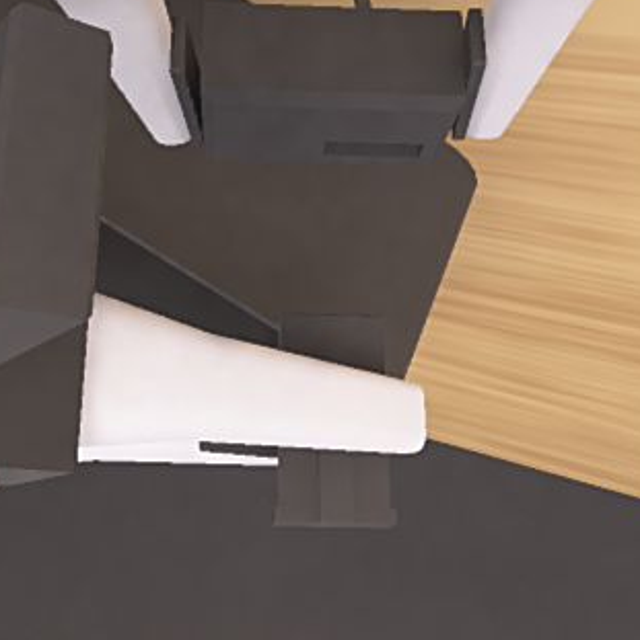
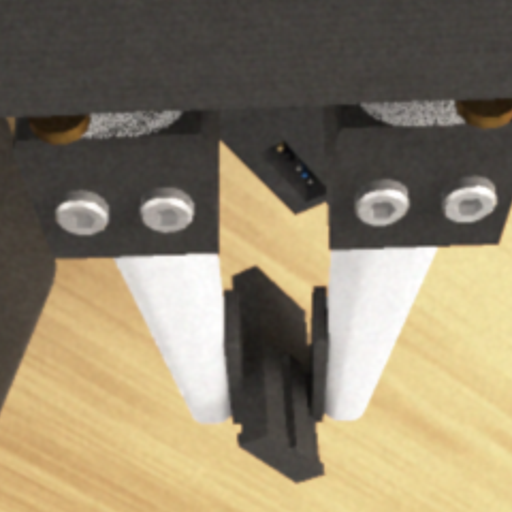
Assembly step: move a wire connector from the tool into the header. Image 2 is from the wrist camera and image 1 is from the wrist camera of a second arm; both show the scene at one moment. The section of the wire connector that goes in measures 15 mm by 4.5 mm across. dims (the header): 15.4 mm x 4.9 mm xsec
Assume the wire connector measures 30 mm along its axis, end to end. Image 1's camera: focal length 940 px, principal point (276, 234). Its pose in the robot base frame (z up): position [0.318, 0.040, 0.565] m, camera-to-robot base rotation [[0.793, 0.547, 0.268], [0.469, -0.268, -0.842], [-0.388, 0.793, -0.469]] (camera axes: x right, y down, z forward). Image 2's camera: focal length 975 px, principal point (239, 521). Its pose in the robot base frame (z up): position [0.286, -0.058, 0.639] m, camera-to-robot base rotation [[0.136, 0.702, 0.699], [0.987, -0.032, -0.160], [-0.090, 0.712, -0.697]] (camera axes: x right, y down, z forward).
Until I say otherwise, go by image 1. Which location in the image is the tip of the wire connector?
(330, 318)
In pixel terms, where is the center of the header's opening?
(372, 149)
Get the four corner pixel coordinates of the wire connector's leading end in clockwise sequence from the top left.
(280, 312), (382, 315), (377, 324), (278, 321)
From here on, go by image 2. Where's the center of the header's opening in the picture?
(295, 172)
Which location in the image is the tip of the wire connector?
(269, 292)
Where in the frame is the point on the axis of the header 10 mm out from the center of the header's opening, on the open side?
(297, 221)
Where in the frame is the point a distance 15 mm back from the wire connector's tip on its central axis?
(276, 374)
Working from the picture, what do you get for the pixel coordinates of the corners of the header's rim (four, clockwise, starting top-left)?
(259, 152), (284, 140), (330, 191), (306, 202)
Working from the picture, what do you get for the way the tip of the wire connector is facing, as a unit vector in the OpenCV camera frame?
[-0.05, -0.92, 0.38]
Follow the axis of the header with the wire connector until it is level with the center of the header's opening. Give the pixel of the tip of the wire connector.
(266, 153)
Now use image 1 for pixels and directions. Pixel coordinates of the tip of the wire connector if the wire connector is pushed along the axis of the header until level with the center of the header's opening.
(328, 152)
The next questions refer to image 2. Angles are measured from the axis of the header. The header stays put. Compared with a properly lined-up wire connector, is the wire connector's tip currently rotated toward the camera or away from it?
The tip is rotated 2° away from the camera.
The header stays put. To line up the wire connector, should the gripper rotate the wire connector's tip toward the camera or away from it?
Rotate the tip 2° toward the camera.
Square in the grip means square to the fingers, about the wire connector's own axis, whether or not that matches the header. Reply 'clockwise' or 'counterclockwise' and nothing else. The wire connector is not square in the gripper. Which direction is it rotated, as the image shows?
counterclockwise
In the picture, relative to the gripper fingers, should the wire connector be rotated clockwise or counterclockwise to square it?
It should be rotated clockwise.
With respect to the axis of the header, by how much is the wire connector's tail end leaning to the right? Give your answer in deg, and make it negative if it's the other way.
3
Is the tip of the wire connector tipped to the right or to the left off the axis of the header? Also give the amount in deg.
3° left
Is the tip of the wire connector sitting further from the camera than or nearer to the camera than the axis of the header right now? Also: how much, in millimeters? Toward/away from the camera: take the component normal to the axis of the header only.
5 mm nearer
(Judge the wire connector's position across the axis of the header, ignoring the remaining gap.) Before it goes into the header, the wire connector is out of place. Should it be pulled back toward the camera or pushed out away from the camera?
Pushed out
